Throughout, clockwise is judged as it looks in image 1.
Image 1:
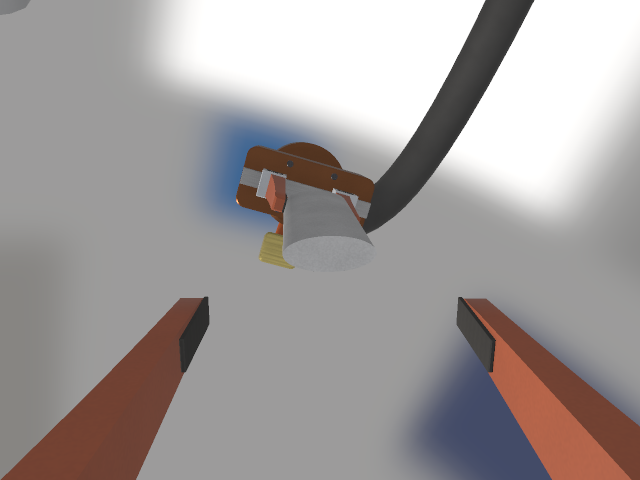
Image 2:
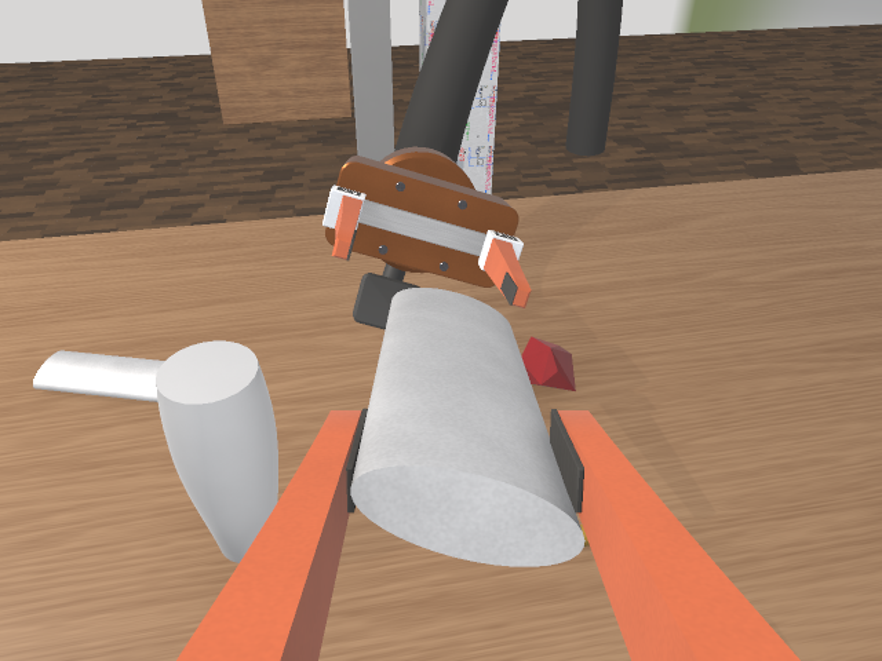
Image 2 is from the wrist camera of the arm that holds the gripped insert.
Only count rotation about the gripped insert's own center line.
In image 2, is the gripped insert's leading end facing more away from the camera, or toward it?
away

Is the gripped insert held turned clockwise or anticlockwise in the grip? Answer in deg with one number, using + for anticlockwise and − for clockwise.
+17
